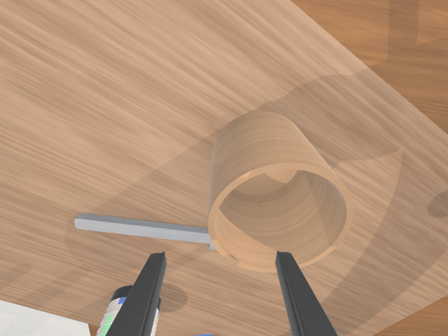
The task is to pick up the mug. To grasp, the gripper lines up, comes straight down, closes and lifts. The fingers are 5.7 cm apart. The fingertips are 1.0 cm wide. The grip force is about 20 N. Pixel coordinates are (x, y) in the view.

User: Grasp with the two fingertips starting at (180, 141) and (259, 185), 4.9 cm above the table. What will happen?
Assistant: It's held firmly, and lifts cleanly.
